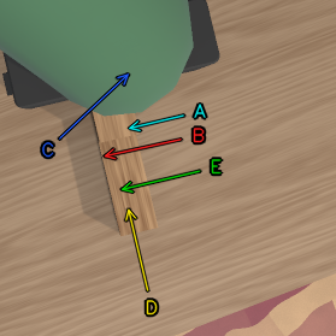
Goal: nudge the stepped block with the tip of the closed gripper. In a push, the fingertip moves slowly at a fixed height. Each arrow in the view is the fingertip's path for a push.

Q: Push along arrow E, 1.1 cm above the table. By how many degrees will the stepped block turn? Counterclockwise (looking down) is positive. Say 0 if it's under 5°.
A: -27
